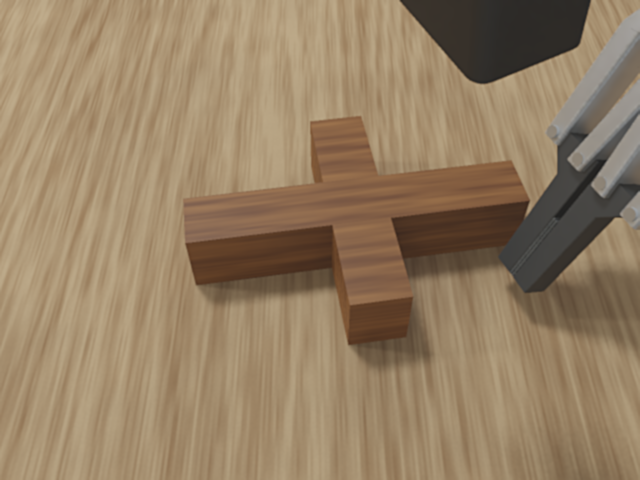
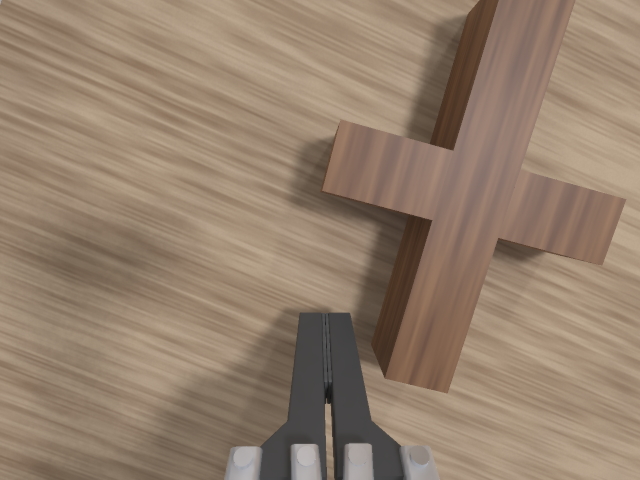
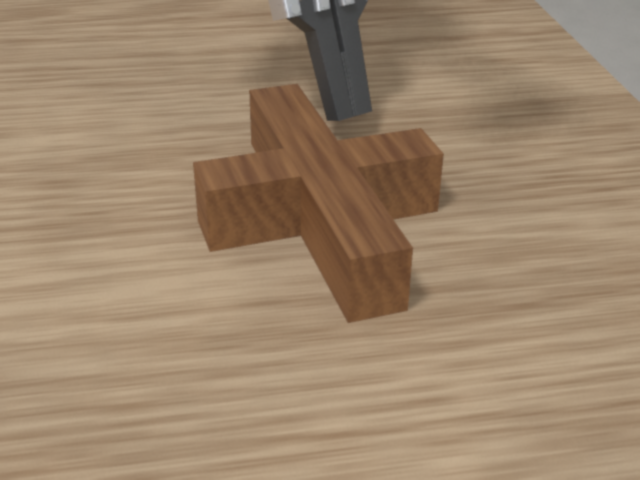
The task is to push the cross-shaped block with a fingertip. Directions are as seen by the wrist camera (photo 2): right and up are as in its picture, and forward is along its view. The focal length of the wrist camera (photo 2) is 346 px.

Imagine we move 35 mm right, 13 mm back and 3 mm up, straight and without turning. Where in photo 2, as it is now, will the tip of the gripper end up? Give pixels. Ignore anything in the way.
[425, 323]

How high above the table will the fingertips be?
25 mm

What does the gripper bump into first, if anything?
The cross-shaped block

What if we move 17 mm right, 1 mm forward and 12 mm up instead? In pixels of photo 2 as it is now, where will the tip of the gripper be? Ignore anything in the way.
[368, 291]
